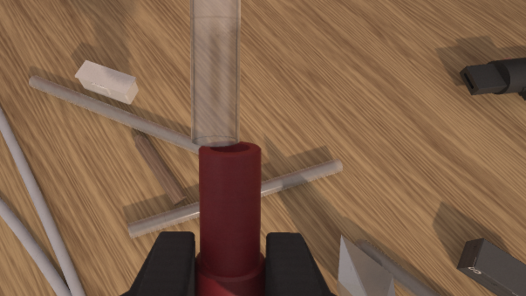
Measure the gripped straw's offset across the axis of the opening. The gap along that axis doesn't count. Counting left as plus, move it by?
-3.2 mm
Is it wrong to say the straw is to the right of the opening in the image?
Yes
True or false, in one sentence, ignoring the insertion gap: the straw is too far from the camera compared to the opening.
False, it is not too far from the camera.
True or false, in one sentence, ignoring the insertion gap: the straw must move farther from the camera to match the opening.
True, it must move farther from the camera.
